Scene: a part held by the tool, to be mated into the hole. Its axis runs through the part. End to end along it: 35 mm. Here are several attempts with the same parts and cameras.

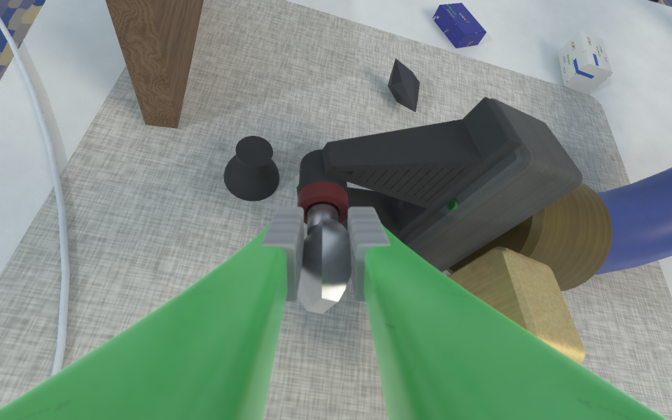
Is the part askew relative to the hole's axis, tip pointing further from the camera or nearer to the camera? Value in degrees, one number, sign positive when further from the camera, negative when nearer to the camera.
0
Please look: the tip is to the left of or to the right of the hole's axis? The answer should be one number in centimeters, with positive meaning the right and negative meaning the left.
0.0
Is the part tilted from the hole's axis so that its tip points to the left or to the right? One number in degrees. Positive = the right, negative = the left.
0
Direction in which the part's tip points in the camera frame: [0.00, -0.77, 0.63]

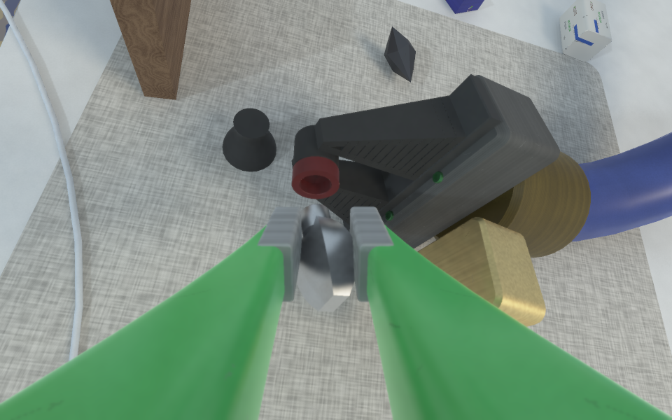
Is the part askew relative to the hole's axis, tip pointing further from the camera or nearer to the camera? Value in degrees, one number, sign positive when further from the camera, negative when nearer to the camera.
7
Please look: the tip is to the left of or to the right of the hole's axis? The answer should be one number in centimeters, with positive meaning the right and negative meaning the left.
0.0
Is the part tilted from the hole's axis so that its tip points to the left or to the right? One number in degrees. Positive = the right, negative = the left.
-10
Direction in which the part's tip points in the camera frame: [-0.19, -0.75, 0.64]

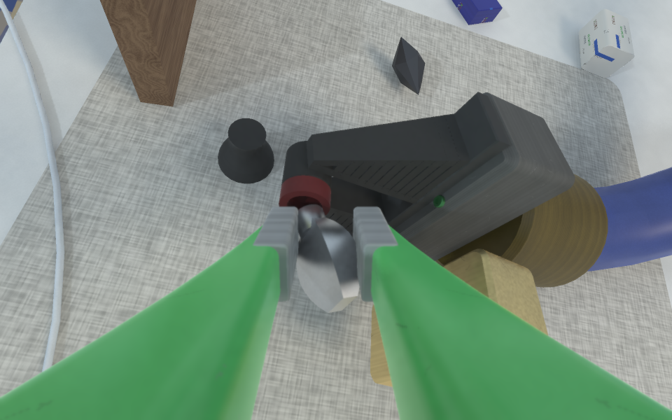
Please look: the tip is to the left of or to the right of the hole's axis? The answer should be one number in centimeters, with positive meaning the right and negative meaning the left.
0.1
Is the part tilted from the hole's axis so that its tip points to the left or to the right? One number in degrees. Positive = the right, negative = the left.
-22
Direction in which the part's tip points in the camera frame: [-0.33, -0.78, 0.53]

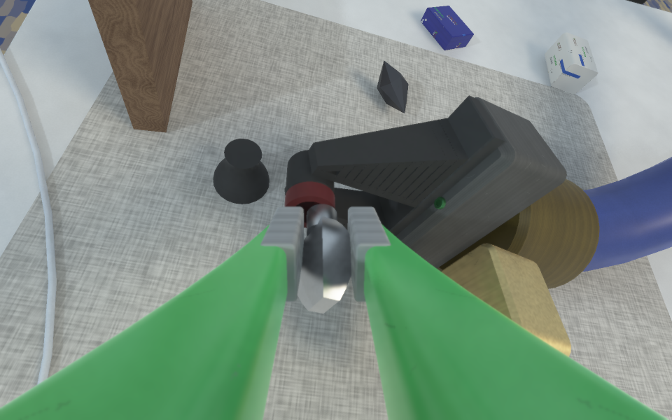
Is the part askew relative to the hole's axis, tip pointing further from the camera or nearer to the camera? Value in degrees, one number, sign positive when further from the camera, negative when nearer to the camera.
0
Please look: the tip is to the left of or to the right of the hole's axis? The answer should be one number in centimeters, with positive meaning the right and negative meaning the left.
0.4
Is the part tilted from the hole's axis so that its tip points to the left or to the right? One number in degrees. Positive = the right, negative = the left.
0
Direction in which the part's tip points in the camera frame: [-0.03, -0.77, 0.64]

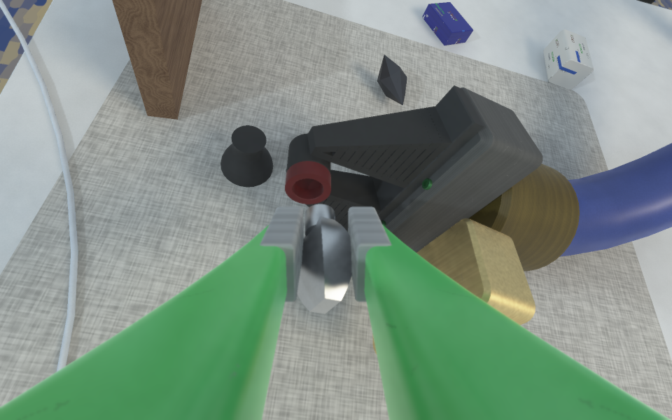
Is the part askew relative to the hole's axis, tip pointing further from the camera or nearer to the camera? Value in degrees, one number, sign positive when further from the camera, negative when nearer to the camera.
0
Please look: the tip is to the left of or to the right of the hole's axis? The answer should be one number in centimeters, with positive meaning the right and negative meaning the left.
0.5
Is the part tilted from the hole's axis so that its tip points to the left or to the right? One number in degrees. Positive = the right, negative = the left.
-3
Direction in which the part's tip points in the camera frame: [-0.06, -0.78, 0.63]

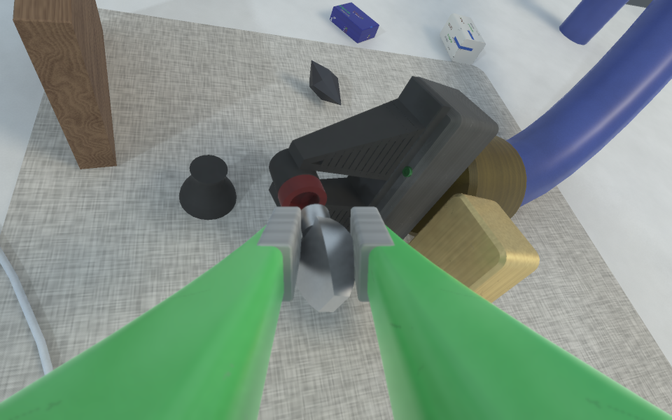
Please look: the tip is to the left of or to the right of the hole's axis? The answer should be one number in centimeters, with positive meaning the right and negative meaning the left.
0.2
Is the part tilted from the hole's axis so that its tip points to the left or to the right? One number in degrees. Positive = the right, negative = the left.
7
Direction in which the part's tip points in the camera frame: [-0.20, -0.76, 0.62]

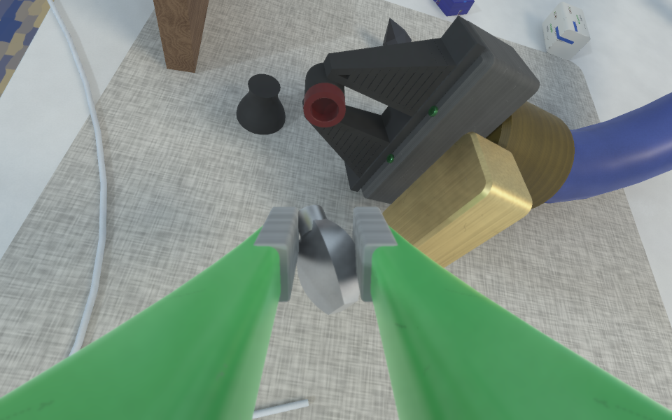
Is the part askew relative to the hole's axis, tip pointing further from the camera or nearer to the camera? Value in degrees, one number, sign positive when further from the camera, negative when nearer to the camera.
-12
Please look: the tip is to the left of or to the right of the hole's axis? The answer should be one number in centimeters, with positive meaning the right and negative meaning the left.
-0.5
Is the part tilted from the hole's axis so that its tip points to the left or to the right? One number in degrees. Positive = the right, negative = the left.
-20
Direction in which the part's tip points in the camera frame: [-0.33, -0.85, 0.42]

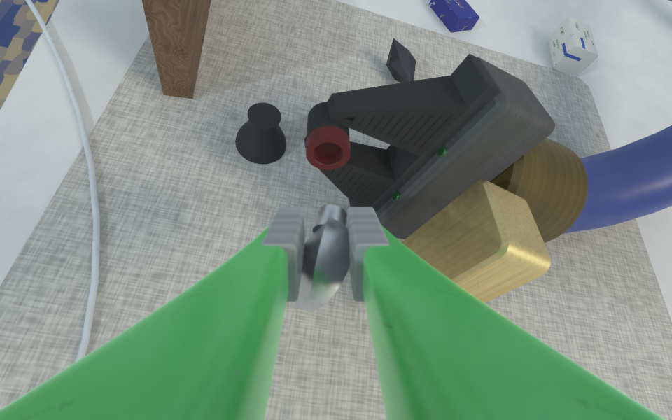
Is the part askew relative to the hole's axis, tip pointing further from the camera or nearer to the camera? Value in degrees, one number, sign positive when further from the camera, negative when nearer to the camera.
-2
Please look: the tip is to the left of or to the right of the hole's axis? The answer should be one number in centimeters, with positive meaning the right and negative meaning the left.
0.2
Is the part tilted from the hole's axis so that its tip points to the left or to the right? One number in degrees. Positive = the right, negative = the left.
12
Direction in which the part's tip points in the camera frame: [0.20, -0.78, 0.59]
